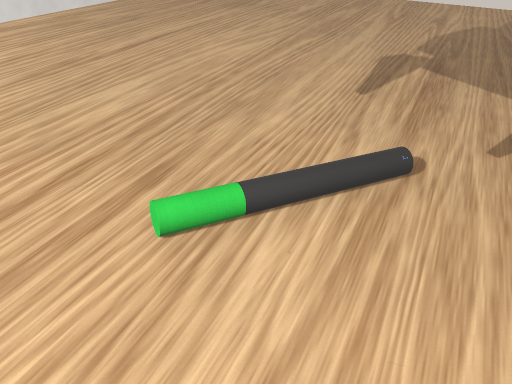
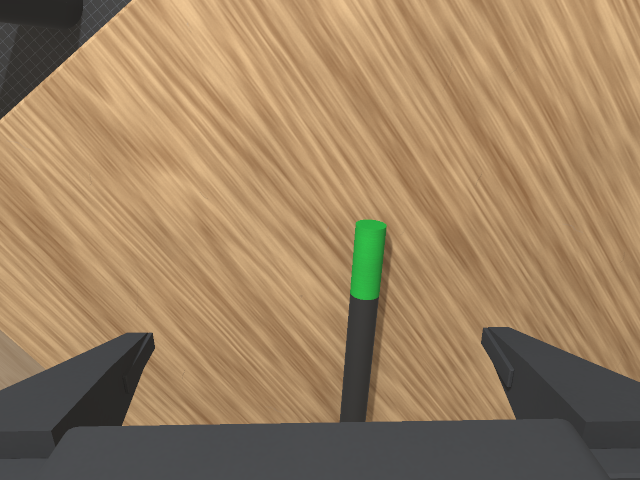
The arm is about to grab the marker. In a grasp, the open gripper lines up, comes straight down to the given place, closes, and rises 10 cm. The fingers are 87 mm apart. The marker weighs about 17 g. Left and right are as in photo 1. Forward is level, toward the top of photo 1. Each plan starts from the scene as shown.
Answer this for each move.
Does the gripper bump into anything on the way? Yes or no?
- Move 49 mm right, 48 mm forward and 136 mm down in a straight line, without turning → Yes
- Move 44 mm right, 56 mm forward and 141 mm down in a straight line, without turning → Yes
